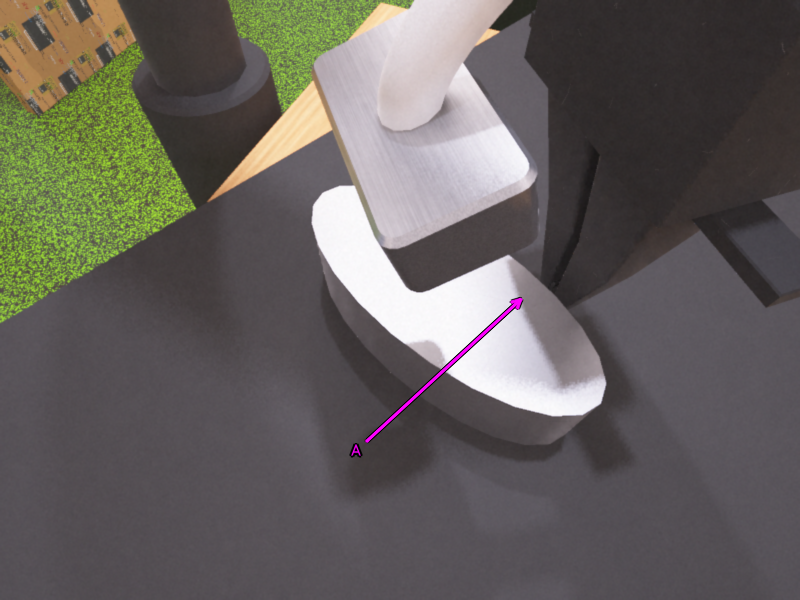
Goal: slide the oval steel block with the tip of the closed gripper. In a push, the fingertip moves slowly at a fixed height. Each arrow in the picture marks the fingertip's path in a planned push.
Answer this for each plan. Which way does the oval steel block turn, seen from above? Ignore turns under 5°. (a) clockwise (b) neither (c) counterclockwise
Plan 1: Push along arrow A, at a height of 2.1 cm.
c
